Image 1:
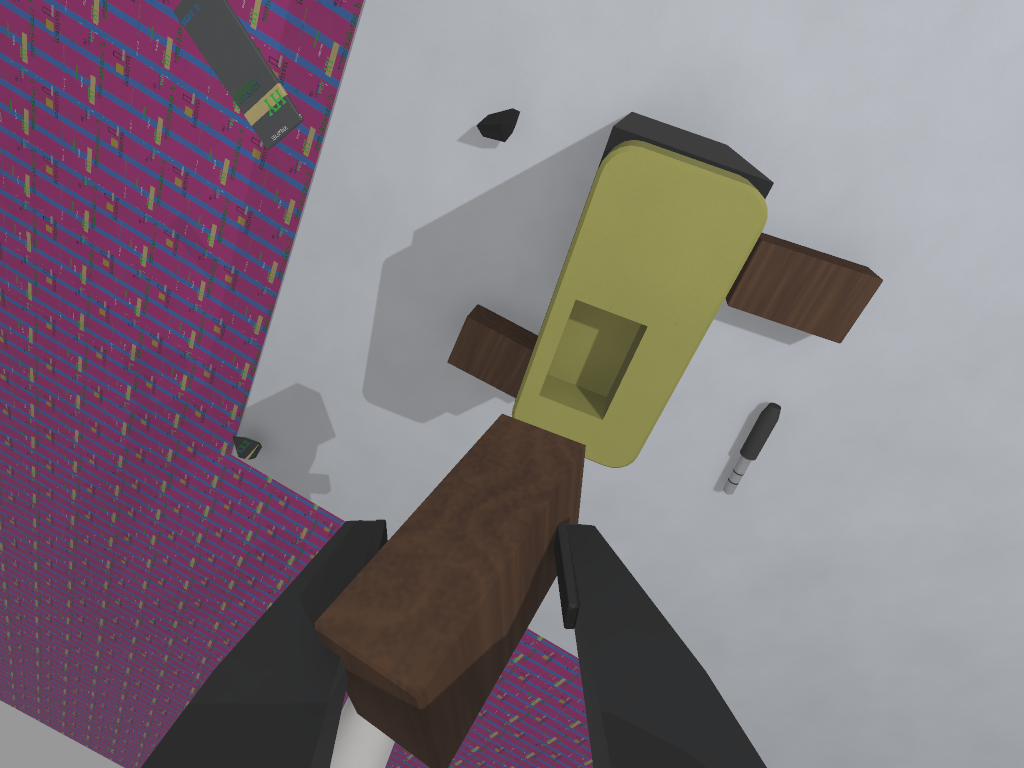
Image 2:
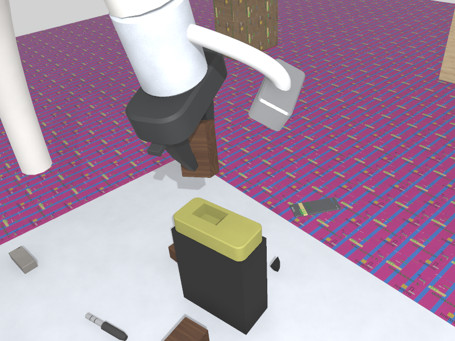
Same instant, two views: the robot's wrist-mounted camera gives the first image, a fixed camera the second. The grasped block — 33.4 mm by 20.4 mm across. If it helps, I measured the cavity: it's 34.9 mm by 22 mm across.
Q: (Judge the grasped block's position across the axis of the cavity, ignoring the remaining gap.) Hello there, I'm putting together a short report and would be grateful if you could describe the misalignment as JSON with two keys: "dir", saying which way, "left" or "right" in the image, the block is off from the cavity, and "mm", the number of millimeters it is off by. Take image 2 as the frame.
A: {"dir": "left", "mm": 4.5}

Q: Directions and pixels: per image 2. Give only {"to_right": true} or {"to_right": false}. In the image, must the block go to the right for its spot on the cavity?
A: {"to_right": true}

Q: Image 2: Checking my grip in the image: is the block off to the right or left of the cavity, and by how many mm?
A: Left, 4.5 mm

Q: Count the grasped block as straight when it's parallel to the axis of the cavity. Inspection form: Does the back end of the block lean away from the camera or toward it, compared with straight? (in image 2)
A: The back end leans 19° away from the camera.

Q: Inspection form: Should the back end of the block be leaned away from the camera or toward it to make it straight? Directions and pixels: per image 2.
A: The back end should be leaned 19° toward the camera.

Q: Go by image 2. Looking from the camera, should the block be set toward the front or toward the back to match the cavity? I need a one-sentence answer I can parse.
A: It should be set toward the front.
